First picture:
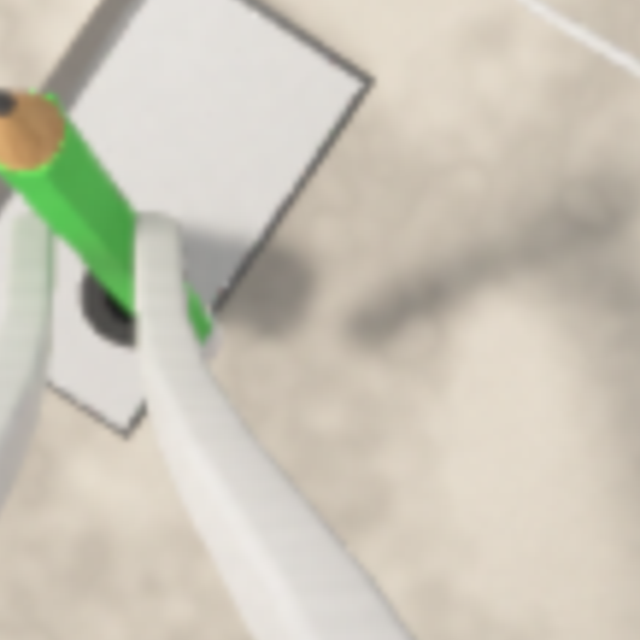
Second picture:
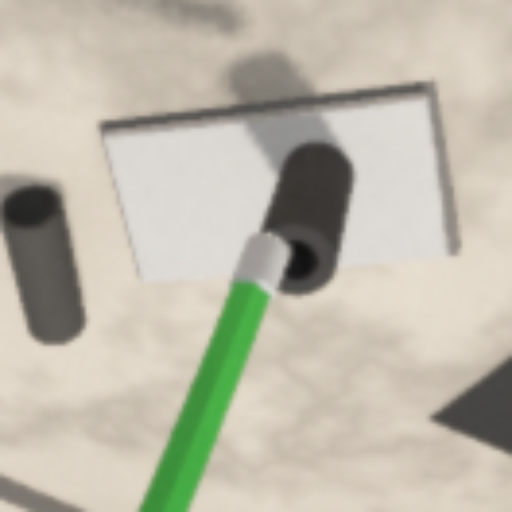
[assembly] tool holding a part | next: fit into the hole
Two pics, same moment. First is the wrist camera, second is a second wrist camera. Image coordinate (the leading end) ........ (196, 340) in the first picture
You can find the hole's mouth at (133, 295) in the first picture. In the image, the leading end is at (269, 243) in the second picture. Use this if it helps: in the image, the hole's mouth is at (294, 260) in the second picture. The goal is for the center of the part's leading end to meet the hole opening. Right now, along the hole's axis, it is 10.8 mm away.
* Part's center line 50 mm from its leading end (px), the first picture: (137, 269)
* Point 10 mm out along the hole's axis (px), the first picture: (132, 306)
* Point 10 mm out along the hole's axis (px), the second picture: (286, 289)
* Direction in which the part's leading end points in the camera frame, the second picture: [0.37, -0.64, 0.68]
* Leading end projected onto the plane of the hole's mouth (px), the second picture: (278, 214)
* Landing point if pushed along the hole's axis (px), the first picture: (194, 326)

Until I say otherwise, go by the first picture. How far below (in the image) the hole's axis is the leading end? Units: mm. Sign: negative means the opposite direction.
4.7

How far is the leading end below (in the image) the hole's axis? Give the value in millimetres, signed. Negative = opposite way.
4.7

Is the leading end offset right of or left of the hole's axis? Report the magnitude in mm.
Right, 9.1 mm

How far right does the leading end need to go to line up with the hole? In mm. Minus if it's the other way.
-9.1

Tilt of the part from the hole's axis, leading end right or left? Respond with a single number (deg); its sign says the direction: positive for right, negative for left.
9

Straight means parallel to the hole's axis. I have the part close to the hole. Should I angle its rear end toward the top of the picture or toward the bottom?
Bottom

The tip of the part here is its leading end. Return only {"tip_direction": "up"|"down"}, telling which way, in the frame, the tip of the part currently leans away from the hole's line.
{"tip_direction": "down"}

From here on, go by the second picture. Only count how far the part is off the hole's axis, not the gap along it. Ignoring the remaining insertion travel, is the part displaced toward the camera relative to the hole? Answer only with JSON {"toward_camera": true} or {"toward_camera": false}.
{"toward_camera": true}

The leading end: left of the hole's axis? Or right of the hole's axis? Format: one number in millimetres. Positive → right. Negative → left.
-5.3

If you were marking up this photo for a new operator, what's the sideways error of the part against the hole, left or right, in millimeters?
Left, 5.3 mm
